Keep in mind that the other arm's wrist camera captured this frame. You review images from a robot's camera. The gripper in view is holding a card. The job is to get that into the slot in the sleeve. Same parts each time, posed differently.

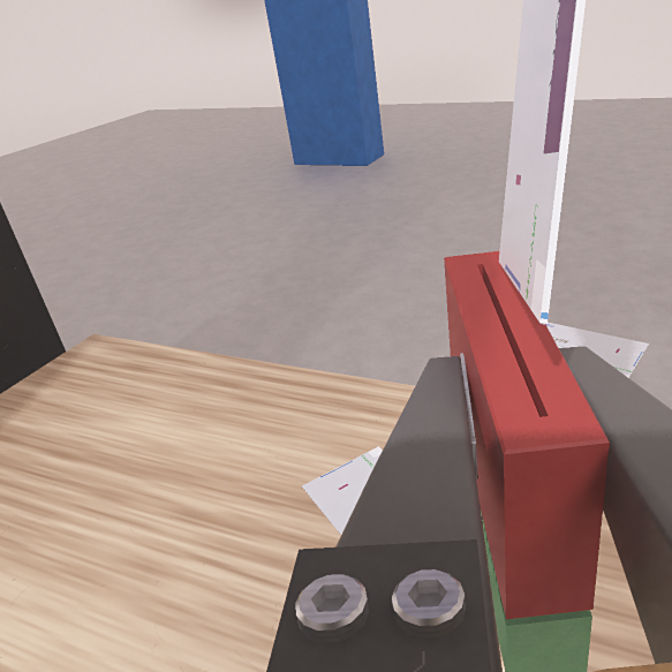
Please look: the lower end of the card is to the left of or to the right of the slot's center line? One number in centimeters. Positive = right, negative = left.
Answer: 0.20

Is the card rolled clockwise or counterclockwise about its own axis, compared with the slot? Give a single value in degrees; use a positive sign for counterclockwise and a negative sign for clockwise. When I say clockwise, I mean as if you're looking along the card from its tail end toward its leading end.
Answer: -6

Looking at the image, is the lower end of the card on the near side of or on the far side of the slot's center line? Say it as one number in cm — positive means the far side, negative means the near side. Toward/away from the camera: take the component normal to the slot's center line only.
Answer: -0.33

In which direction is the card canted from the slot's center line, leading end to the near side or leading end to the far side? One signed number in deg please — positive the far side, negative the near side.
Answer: -16

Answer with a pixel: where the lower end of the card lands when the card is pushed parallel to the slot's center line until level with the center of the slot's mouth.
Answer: (516, 333)

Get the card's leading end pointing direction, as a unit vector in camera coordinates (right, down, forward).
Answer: [-0.05, 0.96, 0.27]

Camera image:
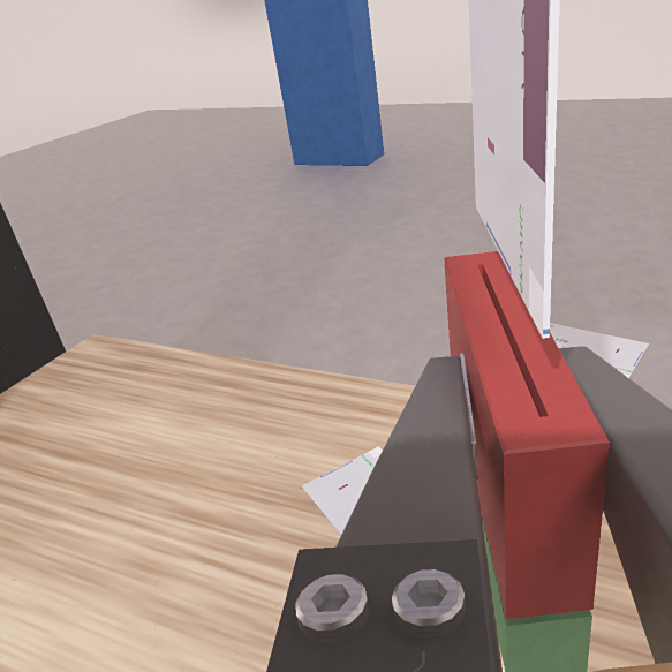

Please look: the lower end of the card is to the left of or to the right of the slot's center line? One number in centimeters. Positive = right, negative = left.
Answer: 0.00

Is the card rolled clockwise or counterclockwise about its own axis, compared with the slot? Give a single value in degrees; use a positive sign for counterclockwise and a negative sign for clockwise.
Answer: 0

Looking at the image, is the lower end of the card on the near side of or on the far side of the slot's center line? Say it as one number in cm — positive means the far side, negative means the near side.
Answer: 0.00

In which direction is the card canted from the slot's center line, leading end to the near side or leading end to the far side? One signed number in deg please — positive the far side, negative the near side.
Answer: 0

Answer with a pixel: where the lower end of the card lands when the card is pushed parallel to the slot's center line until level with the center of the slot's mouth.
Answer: (505, 324)

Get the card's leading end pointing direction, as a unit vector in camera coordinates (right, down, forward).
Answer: [0.10, 0.85, 0.51]

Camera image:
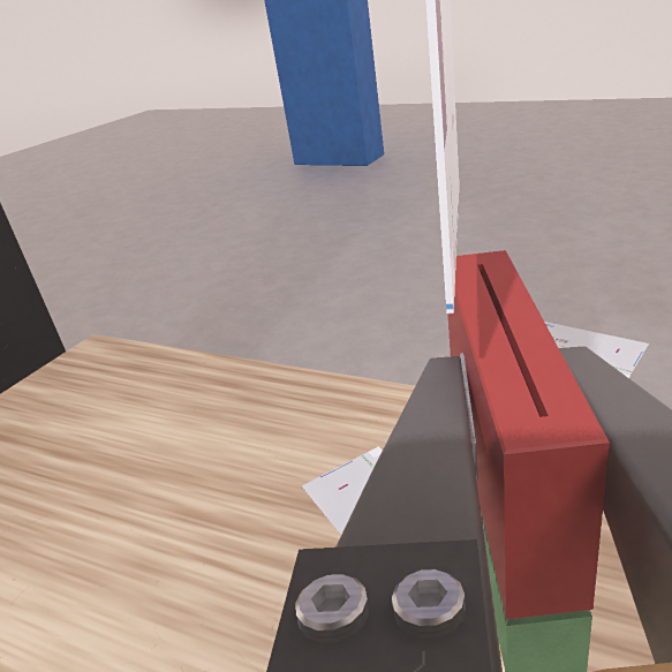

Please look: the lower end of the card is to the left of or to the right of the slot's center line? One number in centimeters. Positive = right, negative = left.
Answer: -0.82

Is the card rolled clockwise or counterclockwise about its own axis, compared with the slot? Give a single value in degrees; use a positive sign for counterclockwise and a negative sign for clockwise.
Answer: -9

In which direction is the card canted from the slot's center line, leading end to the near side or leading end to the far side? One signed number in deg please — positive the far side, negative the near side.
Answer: 0

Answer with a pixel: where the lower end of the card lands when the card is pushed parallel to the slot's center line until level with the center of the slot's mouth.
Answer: (459, 327)

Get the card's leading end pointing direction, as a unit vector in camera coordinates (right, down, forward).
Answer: [0.10, 0.85, 0.51]

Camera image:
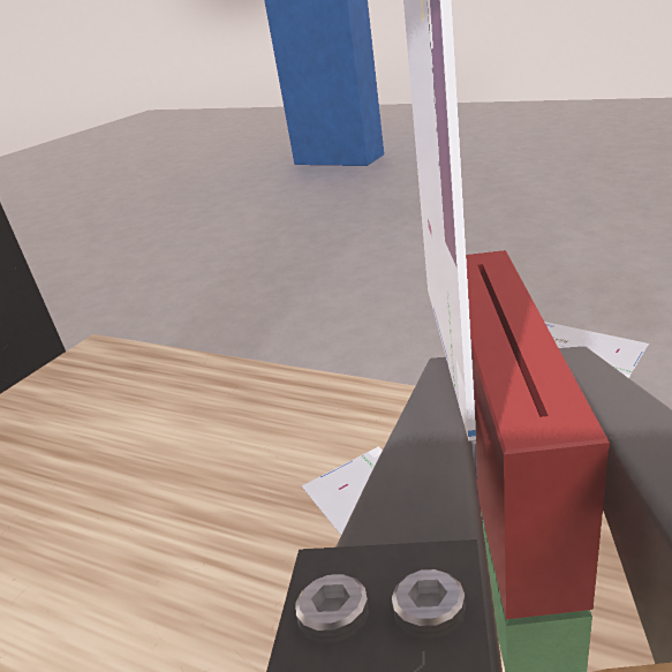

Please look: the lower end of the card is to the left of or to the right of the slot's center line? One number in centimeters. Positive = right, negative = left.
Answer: -0.99

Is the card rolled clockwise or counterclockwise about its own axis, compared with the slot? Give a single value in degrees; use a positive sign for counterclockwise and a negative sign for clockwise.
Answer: 0

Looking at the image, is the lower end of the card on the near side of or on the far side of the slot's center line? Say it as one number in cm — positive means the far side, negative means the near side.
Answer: -1.62

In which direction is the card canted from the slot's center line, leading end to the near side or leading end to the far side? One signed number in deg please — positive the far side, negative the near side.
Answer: -7

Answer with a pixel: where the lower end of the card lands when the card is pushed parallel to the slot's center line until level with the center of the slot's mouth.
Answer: (448, 377)

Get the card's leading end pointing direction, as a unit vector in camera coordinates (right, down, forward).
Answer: [0.10, 0.91, 0.40]

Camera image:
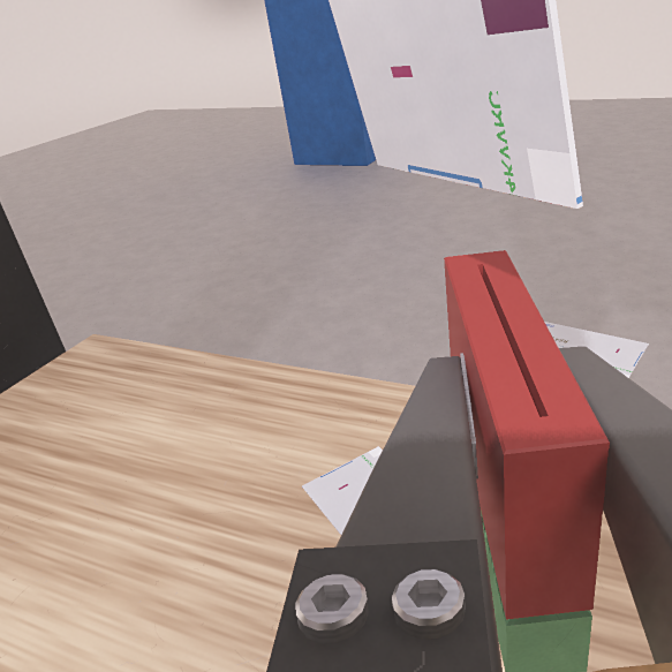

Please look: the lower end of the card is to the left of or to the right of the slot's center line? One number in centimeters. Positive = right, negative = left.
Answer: -0.72

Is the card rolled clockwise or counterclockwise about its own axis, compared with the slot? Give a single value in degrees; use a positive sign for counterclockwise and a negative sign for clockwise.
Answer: 26

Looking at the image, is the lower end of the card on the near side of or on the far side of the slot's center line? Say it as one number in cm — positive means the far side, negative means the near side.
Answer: -0.13

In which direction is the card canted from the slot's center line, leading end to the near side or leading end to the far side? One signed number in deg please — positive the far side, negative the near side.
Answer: 1

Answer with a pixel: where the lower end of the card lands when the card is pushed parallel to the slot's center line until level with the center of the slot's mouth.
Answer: (465, 329)

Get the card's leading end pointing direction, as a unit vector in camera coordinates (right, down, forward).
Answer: [0.27, 0.82, 0.50]
